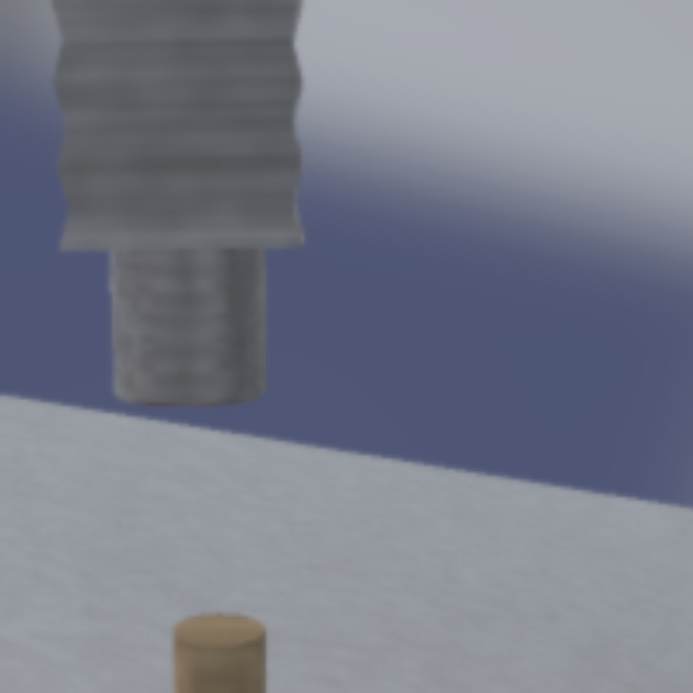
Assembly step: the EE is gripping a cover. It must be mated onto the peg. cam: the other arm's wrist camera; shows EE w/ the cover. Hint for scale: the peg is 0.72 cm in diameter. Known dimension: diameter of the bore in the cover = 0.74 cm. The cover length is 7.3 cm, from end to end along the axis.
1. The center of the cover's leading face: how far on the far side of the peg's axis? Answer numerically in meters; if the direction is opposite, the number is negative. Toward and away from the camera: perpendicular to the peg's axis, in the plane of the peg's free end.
0.0030

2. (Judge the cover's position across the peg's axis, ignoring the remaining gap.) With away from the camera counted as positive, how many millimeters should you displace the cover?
-3.0 mm

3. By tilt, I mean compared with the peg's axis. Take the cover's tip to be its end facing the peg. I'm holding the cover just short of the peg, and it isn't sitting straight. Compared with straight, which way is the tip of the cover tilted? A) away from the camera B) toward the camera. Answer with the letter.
B
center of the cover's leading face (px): (190, 395)
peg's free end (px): (218, 629)
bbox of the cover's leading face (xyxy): [114, 385, 266, 407]
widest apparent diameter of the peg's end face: 92 px
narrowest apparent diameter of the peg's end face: 33 px
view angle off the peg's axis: 69 degrees
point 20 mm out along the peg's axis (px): (216, 377)
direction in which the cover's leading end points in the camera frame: [0.02, 0.97, 0.23]
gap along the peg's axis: 0.0180 m
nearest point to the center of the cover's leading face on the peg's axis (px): (216, 404)
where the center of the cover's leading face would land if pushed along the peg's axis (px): (193, 616)
